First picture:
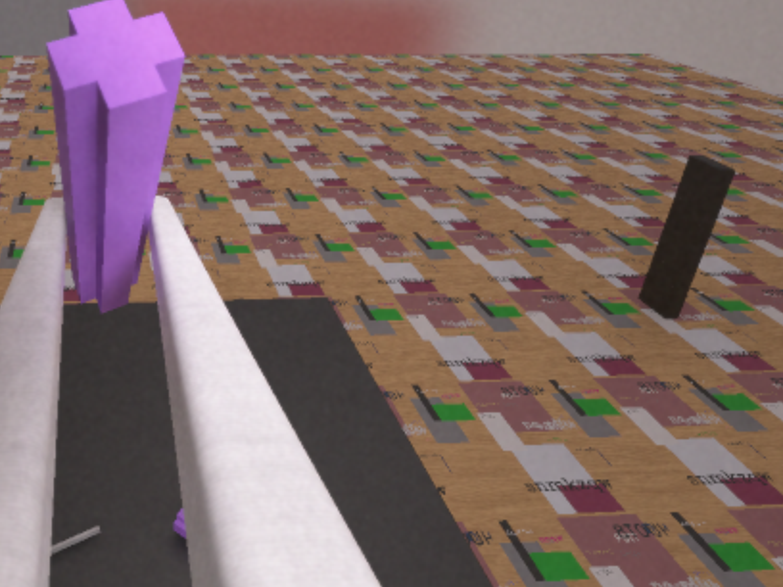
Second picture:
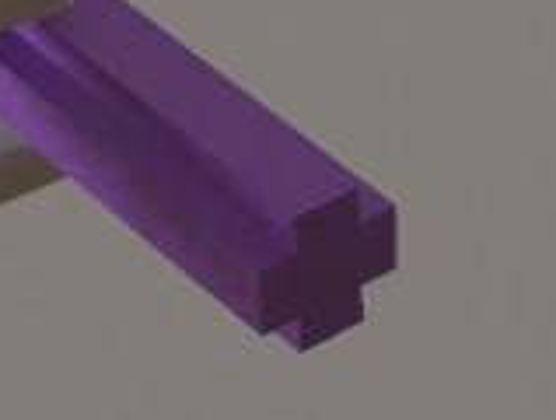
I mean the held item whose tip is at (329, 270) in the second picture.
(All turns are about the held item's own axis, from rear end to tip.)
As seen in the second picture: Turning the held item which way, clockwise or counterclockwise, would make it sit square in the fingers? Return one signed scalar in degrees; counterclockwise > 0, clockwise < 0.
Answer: +19
